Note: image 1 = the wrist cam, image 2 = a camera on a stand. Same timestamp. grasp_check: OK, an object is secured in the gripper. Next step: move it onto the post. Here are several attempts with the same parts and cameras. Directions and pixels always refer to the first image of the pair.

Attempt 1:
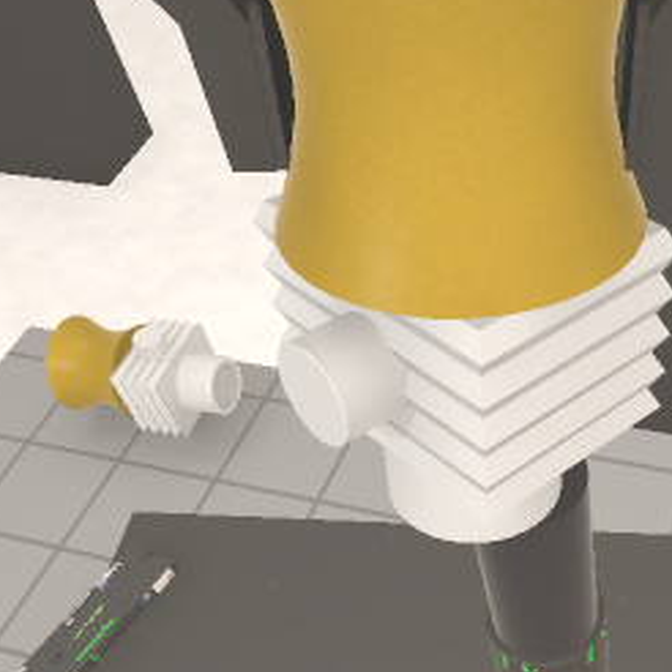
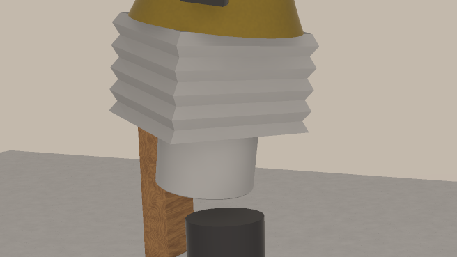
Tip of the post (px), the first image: x=524, y=477
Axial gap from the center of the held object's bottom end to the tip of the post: 7.7 mm

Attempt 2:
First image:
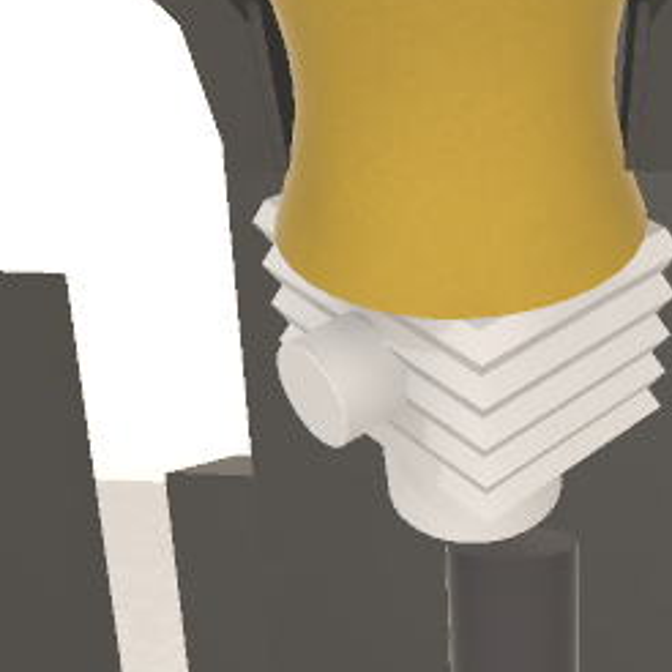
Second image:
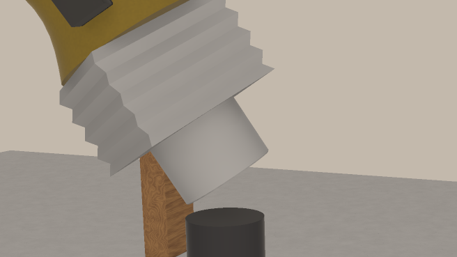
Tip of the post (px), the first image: x=512, y=542
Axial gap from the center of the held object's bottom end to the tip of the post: 9.8 mm

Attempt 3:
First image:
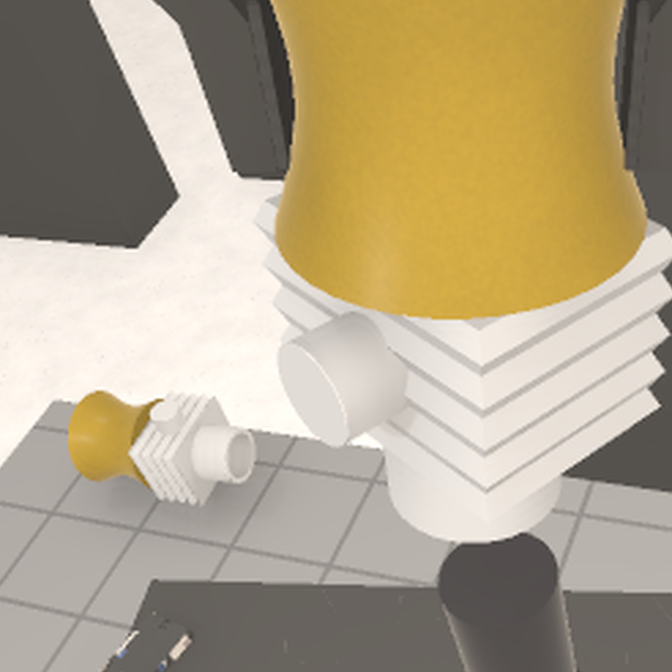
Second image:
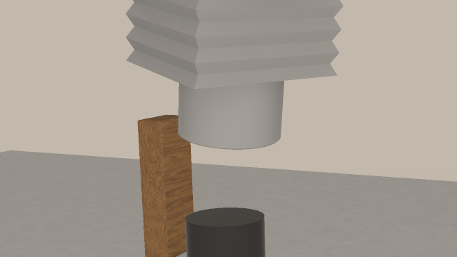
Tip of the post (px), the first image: x=497, y=576
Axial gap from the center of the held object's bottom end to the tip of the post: 22.6 mm

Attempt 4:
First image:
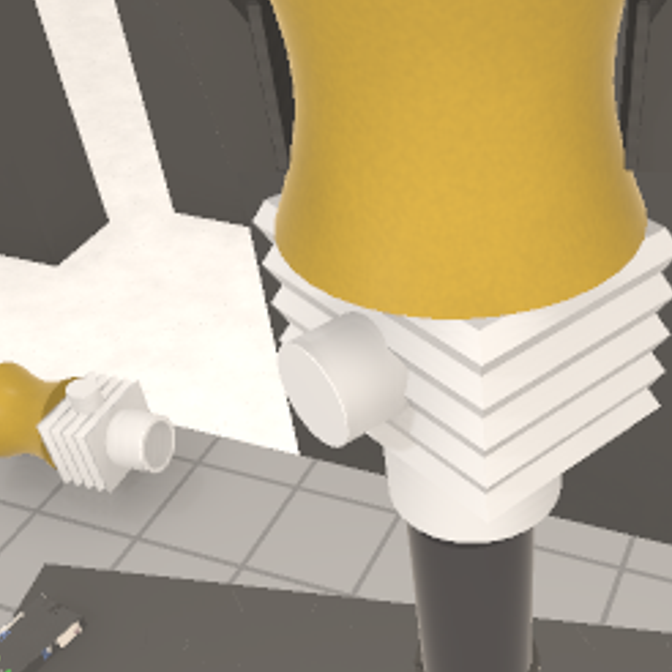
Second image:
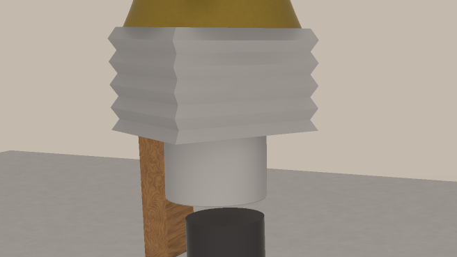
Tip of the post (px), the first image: x=469, y=500
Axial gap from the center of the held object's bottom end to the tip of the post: 5.9 mm

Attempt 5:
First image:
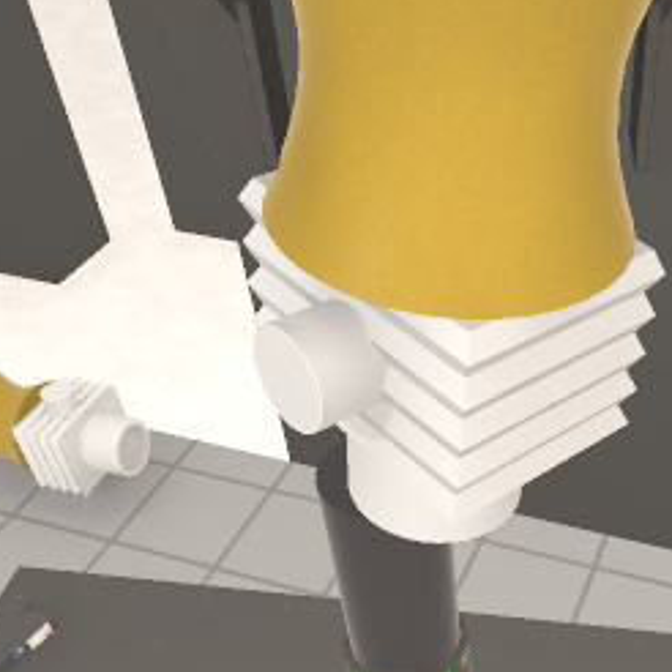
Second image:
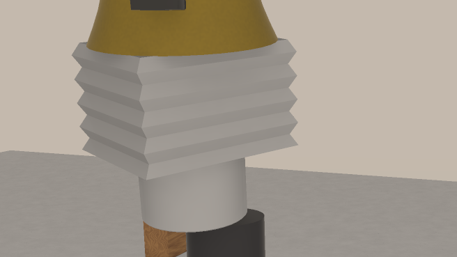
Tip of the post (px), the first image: x=381, y=472
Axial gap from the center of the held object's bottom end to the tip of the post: 3.2 mm
